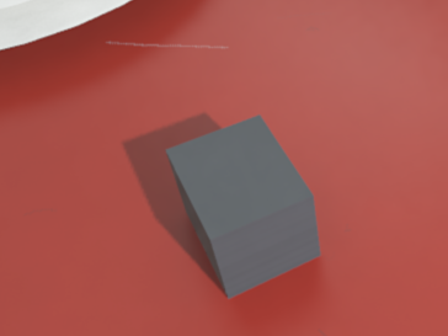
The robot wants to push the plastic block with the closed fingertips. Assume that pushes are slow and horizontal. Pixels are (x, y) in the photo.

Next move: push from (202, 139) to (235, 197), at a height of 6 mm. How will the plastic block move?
It slides along with almost no turn.

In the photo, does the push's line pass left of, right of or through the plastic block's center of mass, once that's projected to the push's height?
Through it

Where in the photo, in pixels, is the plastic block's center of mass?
(244, 203)

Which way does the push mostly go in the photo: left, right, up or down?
down
